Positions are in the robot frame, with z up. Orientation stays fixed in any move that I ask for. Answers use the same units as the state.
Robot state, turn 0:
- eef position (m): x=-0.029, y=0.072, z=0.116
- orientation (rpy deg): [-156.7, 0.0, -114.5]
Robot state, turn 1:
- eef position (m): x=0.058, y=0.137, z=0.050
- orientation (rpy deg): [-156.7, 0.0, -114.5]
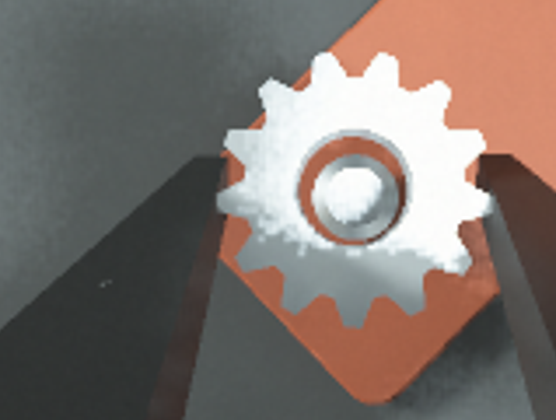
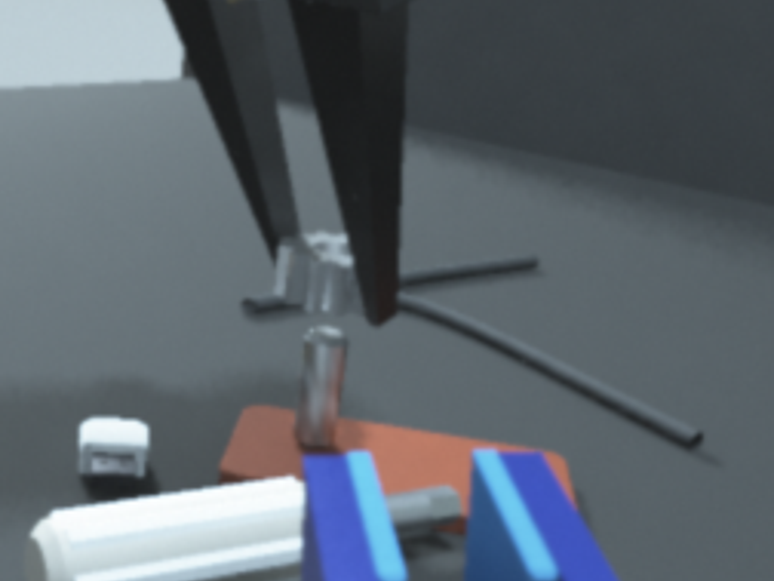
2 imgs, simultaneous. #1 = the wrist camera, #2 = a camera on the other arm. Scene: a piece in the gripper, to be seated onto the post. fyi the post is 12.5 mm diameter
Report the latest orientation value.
[-156.7, 0.0, -114.5]
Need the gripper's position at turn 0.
x=-0.029, y=0.072, z=0.116
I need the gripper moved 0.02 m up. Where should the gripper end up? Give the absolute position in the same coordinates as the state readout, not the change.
x=0.058, y=0.137, z=0.070
